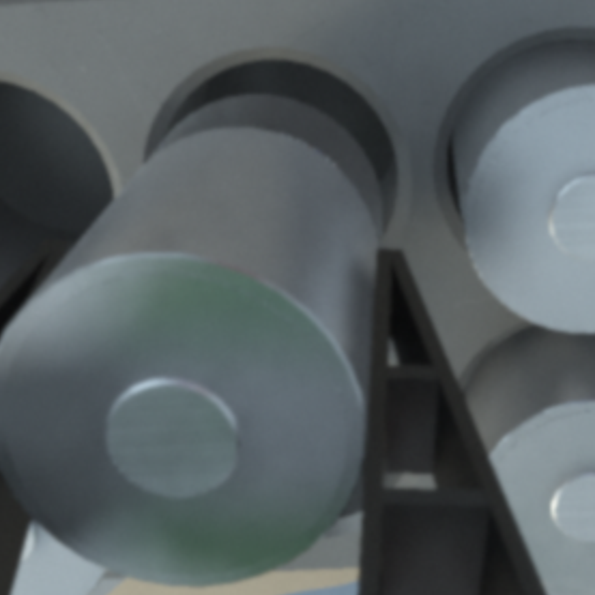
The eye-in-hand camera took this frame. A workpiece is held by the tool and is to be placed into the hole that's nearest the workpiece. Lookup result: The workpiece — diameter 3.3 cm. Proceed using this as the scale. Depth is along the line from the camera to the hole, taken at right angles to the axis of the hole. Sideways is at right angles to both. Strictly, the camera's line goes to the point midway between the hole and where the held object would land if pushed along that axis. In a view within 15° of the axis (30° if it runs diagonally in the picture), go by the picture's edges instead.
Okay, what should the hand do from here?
It's lined up and straight, so push it straight in.
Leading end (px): [263, 212]
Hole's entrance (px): [277, 184]
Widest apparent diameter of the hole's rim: 245 px
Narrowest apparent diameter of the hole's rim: 230 px
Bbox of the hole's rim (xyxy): [156, 61, 398, 295]
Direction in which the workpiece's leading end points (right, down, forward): [0.02, -0.40, 0.92]
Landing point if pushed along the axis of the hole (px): [273, 188]
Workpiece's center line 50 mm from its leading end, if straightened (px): [198, 376]
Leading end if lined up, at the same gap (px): [267, 208]
